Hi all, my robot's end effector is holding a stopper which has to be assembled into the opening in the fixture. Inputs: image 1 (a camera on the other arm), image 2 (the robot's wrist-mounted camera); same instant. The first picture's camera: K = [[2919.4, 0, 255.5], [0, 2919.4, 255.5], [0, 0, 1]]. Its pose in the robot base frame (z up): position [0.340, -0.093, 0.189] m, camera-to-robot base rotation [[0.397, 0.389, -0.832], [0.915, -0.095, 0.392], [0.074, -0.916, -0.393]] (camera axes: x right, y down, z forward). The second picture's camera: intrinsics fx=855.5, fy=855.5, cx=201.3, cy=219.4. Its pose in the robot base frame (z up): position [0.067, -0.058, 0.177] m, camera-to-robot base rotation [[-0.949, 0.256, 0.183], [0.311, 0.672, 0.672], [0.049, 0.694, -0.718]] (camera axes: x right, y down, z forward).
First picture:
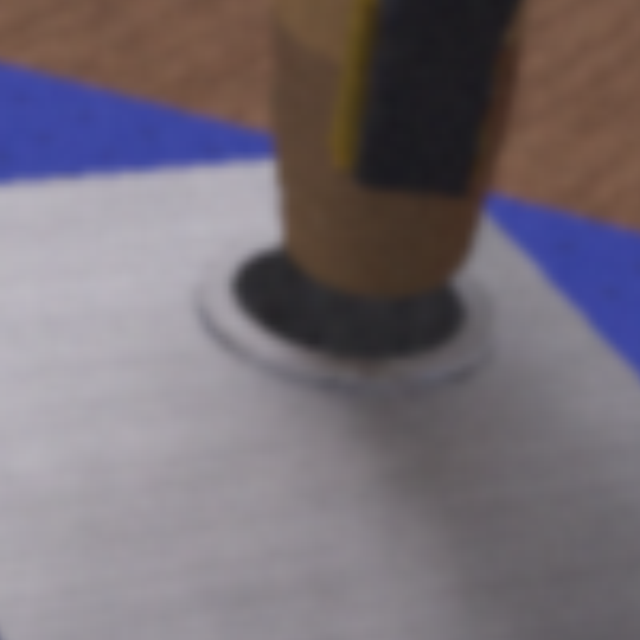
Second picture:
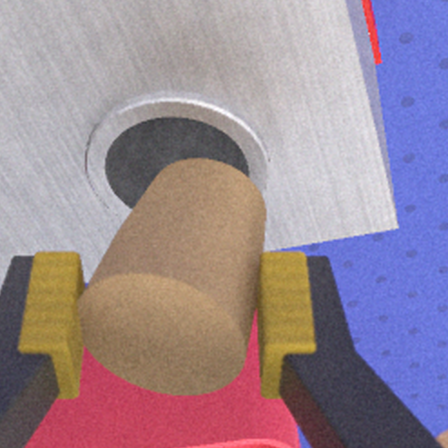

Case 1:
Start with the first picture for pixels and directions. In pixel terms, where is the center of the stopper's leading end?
[377, 234]
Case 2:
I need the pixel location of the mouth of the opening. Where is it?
[348, 298]
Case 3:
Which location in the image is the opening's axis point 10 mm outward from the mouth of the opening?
[361, 212]
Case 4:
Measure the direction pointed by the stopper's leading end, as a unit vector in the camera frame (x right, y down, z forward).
[-0.05, 0.77, 0.64]
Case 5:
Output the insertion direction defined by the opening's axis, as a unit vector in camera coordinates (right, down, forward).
[-0.12, 0.87, 0.48]
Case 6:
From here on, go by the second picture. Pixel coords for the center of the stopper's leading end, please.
[207, 206]
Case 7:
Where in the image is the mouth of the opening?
[176, 173]
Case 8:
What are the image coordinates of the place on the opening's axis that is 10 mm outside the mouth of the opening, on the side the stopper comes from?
[172, 215]
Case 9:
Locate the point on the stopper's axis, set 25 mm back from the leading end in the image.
[168, 314]
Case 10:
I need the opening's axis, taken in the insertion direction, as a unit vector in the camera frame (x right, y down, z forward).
[0.06, -0.72, 0.69]
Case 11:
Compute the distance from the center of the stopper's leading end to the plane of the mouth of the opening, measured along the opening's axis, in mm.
4.7 mm
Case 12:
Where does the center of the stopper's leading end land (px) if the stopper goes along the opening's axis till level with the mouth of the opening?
[209, 187]
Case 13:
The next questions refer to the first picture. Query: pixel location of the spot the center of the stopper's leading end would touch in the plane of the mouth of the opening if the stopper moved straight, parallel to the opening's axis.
[371, 273]
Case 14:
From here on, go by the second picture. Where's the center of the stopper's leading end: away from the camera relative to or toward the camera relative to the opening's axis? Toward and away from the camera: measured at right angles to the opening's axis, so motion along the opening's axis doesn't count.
away
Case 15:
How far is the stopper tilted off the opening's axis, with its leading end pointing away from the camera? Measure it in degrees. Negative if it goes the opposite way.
4
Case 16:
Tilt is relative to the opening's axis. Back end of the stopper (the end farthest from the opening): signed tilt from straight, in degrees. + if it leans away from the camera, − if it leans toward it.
-4°
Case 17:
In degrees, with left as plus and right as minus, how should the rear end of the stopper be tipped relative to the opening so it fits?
-11°
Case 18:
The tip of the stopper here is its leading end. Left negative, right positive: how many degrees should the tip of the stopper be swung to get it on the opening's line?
-11°
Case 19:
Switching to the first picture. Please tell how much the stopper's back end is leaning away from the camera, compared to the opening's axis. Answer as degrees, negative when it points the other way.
-11
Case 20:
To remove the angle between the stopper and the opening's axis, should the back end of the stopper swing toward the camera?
no
